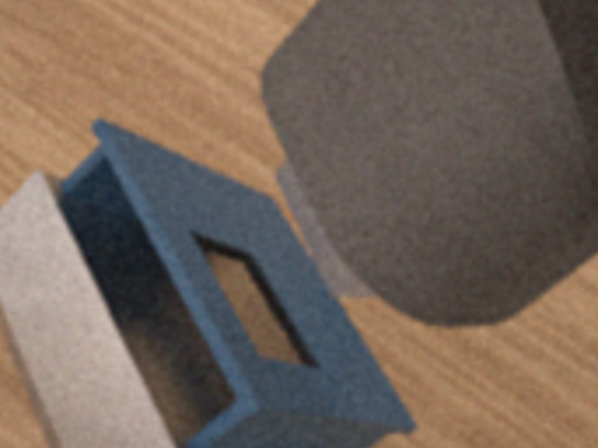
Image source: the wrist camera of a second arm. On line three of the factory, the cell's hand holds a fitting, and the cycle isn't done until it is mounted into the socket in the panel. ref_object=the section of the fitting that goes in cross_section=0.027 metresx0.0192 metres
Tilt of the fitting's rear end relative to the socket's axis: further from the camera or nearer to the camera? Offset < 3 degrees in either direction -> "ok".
nearer

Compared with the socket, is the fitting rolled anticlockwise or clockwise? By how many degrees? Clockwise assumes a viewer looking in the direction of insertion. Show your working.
Across its tip, its midline runs from (310, 181) to (366, 297)
Matched to the socket, that would run from (310, 181) to (366, 297)
So it's rolled about 0°
Answer: 0 degrees

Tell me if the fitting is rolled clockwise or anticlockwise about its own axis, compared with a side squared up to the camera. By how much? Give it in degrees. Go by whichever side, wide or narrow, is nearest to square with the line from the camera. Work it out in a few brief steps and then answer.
Across its tip, its midline runs from (310, 181) to (366, 297)
Square to the camera, that would run from (290, 185) to (384, 290)
So it's rolled about 29° clockwise
Answer: clockwise, 29 degrees

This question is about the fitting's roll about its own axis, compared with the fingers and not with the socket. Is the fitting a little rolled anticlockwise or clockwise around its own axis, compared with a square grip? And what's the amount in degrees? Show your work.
Across its tip, its midline runs from (310, 181) to (366, 297)
Square in the fingers, that would run from (325, 185) to (350, 295)
So it's rolled about 18° anticlockwise
Answer: anticlockwise, 18 degrees

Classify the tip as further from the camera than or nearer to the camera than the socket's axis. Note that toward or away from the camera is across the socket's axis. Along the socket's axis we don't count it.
nearer

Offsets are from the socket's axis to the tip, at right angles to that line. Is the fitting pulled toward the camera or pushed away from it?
pulled
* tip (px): (337, 237)
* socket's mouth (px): (255, 300)
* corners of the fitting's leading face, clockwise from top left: (275, 177), (343, 184), (398, 297), (331, 298)
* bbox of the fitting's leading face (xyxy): [275, 177, 398, 298]
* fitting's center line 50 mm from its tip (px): (530, 57)
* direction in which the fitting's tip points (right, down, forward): [-0.51, 0.56, 0.66]
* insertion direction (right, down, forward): [-0.68, 0.63, 0.37]
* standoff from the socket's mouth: 21.9 mm
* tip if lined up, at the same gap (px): (338, 228)
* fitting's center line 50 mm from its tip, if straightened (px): (545, 52)
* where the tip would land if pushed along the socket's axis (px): (252, 311)
